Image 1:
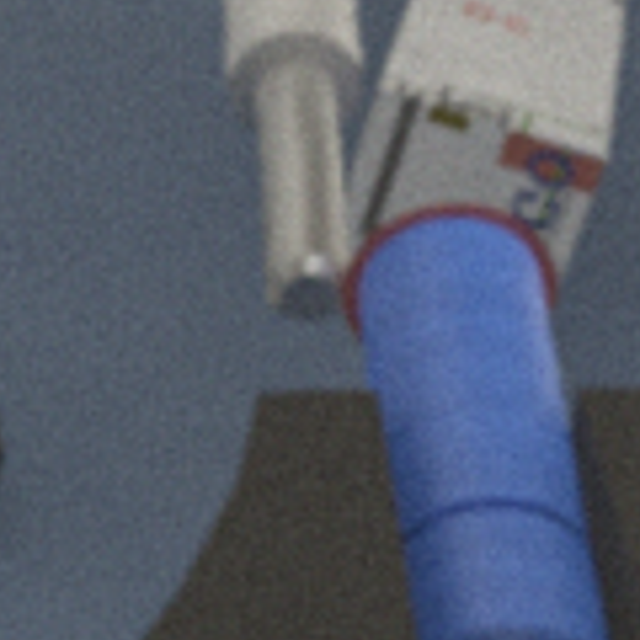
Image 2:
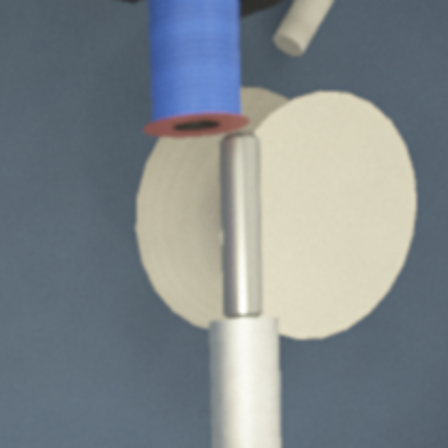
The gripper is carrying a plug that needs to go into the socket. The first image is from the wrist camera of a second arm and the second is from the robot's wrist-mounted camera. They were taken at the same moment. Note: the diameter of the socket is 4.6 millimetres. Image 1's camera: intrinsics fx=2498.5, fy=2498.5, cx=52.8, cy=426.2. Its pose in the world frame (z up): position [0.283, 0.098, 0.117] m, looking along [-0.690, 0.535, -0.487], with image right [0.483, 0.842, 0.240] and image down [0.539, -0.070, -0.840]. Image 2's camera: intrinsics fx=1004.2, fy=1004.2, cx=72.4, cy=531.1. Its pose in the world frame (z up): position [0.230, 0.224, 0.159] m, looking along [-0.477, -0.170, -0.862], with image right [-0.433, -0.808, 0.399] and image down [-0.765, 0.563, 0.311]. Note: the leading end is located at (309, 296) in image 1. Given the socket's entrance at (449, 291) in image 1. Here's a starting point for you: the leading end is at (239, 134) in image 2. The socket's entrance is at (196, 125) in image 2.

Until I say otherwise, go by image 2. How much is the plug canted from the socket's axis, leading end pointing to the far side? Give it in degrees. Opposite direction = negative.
0
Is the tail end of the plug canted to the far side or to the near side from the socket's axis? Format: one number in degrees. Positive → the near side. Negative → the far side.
0
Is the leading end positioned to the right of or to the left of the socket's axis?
Right
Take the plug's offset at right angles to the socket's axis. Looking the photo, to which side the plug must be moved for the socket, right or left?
Left
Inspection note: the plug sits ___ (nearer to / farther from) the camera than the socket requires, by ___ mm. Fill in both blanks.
Farther from, 5.1 mm
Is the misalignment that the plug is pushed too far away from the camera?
Yes
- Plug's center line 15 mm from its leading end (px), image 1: (297, 119)
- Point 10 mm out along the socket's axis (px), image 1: (432, 169)
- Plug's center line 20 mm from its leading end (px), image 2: (243, 339)
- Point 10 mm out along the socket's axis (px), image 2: (199, 234)
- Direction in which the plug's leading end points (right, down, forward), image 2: [-0.05, -0.98, -0.17]
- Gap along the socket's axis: 0.1 mm
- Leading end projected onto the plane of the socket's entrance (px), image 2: (239, 133)
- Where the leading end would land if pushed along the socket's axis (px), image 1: (309, 298)
